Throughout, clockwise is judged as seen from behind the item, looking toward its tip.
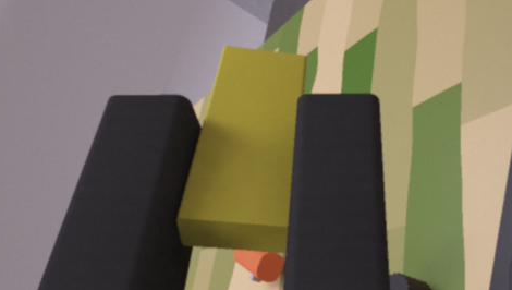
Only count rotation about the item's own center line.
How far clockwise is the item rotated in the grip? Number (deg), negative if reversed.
8.9
